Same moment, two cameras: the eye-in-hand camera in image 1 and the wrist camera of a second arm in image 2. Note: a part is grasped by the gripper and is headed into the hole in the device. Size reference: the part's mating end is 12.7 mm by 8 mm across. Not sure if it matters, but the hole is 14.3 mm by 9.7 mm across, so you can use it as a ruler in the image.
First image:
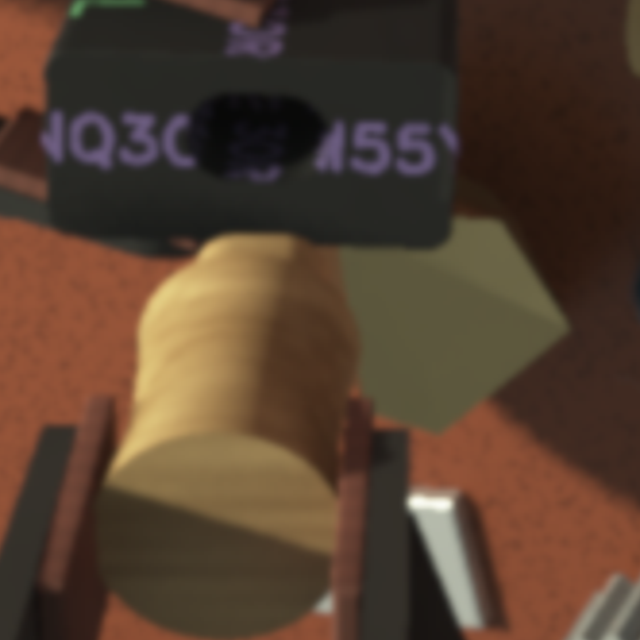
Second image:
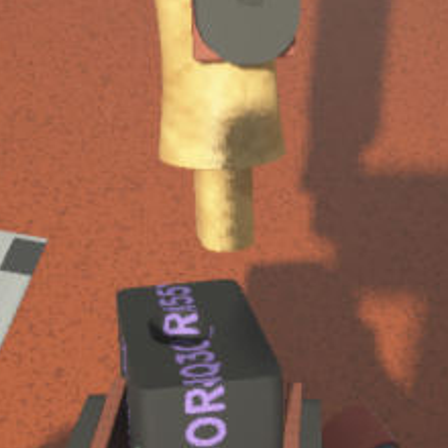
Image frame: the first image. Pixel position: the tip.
(262, 271)
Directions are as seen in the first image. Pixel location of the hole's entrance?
(257, 137)
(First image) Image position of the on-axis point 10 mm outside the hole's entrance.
(248, 184)
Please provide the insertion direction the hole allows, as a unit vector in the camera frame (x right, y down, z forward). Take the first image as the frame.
[0.01, -0.35, 0.94]
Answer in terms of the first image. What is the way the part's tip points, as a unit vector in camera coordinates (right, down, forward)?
[0.01, -0.35, 0.94]
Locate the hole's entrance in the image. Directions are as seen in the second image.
(180, 327)
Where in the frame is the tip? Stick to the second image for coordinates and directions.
(225, 239)
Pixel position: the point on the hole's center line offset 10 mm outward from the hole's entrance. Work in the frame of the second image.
(178, 265)
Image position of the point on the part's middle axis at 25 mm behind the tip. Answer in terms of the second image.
(219, 77)
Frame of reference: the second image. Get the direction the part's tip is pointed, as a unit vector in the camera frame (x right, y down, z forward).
[0.01, 0.97, 0.25]
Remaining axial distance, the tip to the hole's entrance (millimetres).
13 mm
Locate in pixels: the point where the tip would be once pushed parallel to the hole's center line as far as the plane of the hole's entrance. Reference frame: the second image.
(228, 318)
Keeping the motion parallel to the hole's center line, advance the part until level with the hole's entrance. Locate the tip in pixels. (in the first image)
(273, 206)
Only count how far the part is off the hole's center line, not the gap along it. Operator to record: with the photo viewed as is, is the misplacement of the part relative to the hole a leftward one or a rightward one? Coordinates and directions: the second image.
Rightward
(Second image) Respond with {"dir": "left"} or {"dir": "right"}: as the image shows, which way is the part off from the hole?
{"dir": "right"}
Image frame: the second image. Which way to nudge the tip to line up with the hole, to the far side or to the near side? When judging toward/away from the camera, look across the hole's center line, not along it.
Near side
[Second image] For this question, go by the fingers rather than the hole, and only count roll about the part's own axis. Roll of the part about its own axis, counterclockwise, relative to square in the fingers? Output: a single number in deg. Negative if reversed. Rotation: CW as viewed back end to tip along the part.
0
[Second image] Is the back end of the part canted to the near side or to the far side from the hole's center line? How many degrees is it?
0 degrees
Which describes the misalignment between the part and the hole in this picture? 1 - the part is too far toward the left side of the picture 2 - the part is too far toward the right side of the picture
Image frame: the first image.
2
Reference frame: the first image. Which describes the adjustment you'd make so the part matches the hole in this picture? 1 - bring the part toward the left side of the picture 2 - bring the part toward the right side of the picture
1
